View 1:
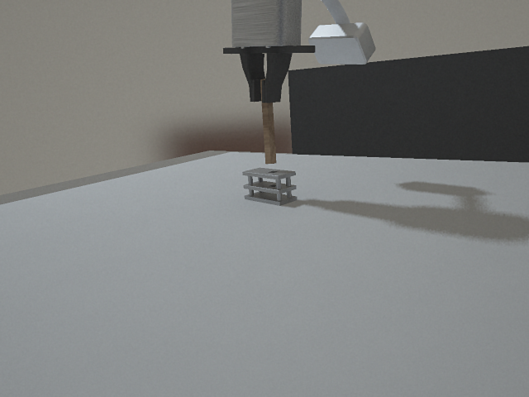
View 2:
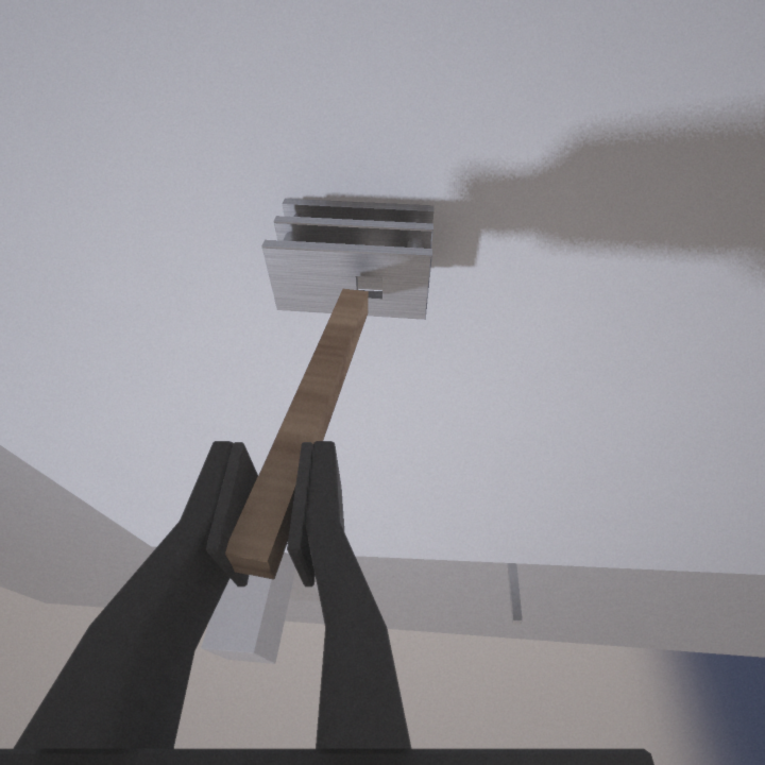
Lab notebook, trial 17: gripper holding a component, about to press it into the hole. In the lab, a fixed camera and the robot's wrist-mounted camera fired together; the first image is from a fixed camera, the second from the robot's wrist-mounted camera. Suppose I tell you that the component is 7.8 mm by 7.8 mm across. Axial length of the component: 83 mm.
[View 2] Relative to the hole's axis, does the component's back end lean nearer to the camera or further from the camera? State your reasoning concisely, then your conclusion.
Leading end at [355, 300]
50 mm back along its center line: [306, 423]
If it were straight, that would be at [327, 437]
The difference has a component of 8.5 px nearer to the camera
At about 2.32 px/mm, that's 8.5 / 2.32 = 3.7 mm
Its back end leans asin(3.7 / 50) = 4° that way, so its leading end points further from the camera
Answer: Nearer

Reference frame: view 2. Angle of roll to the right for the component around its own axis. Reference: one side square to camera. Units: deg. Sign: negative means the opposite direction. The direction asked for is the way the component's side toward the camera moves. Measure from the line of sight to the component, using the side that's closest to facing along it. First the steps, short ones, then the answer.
Across its leading end, its midline runs from [343, 299] to [368, 301]
Square to the camera, that would run from [344, 295] to [367, 305]
So it's rolled about 20° to the left
Answer: -20

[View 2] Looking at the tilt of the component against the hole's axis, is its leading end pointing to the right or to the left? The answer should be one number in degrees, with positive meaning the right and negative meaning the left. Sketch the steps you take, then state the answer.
Leading end at [355, 300]
50 mm back along its center line: [306, 423]
If it were straight, that would be at [327, 437]
The difference has a component of 22.3 px to the left
At about 4.34 px/mm, that's 22.3 / 4.34 = 5.1 mm
Its back end leans asin(5.1 / 50) = 6° that way, so its leading end points to the right
Answer: 6

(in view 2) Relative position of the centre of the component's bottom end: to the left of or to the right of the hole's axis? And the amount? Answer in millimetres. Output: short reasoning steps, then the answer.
Leading end at [355, 300], hole at [369, 287]
Gap along the axis ≈ 8.1 mm
Pushed straight in, it lands at [359, 284]
Its miss has a component of 10.6 px to the left
Scale that way ≈ 3.13 px/mm
Offset = 10.6 / 3.13 = 3.4 mm
Answer: 3.4 mm left
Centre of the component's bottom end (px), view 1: [271, 163]
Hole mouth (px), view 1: [272, 172]
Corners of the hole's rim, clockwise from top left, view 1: [267, 172], [272, 170], [278, 171], [273, 173]
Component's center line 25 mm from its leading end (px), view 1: [269, 138]
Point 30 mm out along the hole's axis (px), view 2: [357, 355]
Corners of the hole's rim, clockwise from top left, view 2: [355, 276], [382, 277], [382, 298], [356, 297]
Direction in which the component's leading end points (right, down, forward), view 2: [0.18, -0.69, 0.70]
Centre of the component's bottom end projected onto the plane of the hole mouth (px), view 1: [271, 171]
